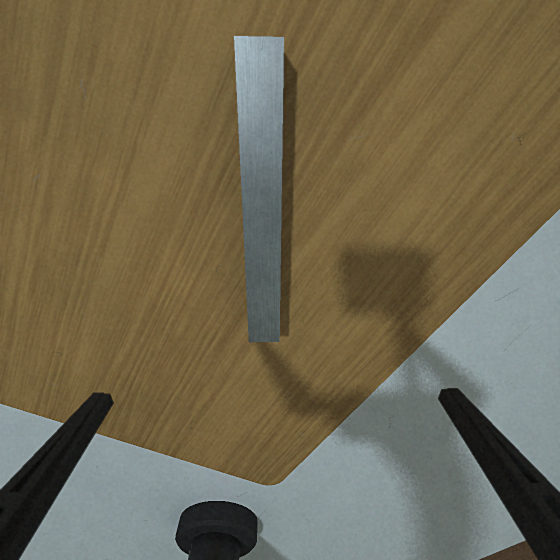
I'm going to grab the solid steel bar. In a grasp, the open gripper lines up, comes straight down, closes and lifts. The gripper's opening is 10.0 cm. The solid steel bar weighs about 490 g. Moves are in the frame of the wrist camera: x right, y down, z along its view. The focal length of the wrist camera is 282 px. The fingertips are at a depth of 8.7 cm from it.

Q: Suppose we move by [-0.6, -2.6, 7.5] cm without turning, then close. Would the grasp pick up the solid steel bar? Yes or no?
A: No

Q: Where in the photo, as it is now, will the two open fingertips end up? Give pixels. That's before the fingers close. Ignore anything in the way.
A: [180, 296] and [355, 295]
